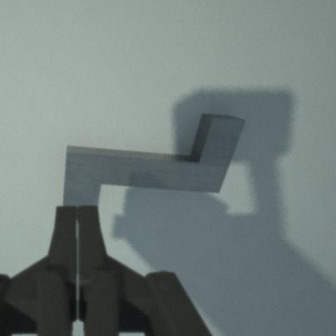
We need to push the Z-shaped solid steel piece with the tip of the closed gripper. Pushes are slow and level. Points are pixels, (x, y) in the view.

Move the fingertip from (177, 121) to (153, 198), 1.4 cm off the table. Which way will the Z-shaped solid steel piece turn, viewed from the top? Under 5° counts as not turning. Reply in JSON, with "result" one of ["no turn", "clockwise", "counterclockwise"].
{"result": "clockwise"}
